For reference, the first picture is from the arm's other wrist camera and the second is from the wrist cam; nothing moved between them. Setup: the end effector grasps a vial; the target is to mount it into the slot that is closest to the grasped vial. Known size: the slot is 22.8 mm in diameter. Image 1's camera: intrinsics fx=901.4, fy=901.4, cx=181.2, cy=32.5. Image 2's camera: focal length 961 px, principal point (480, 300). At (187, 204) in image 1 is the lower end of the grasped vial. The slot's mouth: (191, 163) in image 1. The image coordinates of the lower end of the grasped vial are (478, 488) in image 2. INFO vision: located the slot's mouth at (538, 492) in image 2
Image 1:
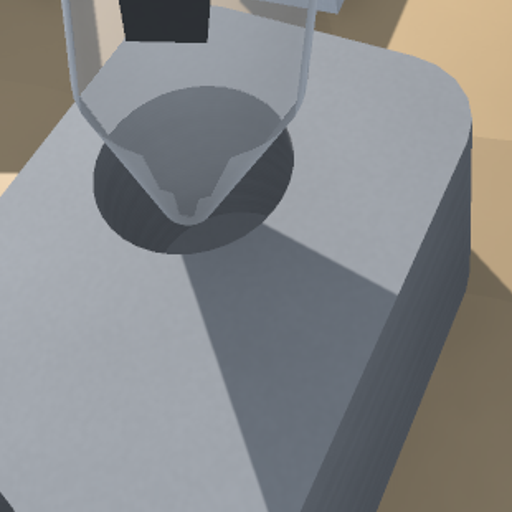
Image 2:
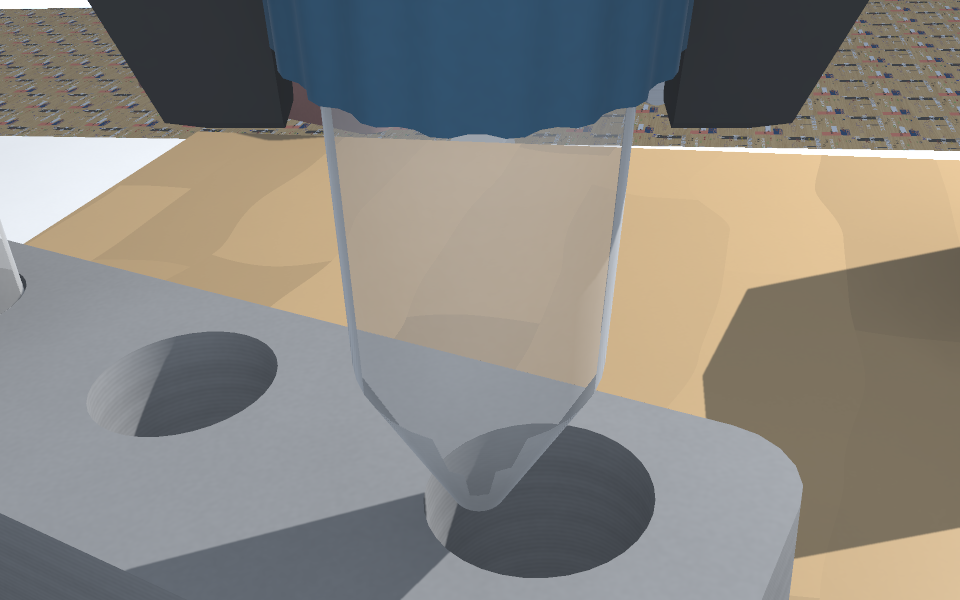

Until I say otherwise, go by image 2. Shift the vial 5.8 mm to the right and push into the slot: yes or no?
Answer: No. Tilt the vial's back end 4° to the left and 12° away from the viewer, pivoting on its tip. Then make that move, and push it straight in.
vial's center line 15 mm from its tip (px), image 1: (188, 105)
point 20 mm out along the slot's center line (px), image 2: (529, 318)
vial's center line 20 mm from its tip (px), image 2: (478, 342)
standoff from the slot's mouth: 0.7 mm
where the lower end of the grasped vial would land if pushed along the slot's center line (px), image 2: (479, 494)
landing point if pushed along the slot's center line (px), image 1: (189, 208)
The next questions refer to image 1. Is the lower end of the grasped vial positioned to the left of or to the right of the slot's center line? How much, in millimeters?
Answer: 1.9 mm left
